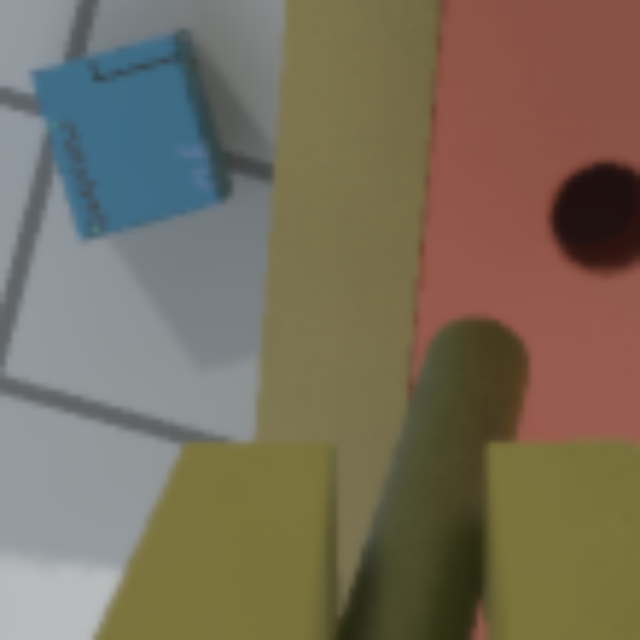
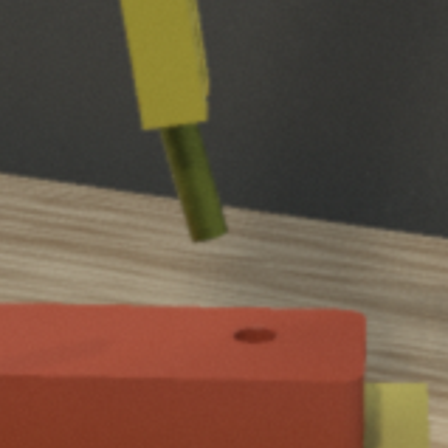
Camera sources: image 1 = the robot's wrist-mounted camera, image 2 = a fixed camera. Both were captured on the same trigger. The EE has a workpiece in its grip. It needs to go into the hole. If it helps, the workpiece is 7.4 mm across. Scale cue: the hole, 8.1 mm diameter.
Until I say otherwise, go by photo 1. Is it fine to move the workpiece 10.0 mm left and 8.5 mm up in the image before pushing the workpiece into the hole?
No. That move goes the wrong way. Tilt the workpiece's back end 8° right and 15° up in the image, pivoting on its tip. Move the workpiece 10.0 mm right and 8.5 mm up in the image. Then push it straight in.
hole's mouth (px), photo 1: (605,218)
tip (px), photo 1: (477,365)
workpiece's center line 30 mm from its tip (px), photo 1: (419,582)
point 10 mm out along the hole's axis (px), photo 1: (617,232)
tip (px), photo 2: (210,236)
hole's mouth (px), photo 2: (255,334)
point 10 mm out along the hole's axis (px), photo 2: (255,283)
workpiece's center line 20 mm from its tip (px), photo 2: (181,136)
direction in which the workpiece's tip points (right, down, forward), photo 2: [0.26, 0.96, 0.12]
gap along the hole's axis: 15.9 mm
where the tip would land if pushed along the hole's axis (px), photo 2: (210,314)
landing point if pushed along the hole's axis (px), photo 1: (471,331)

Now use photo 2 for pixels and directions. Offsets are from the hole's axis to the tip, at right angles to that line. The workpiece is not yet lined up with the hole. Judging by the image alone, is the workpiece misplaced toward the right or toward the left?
Toward the left
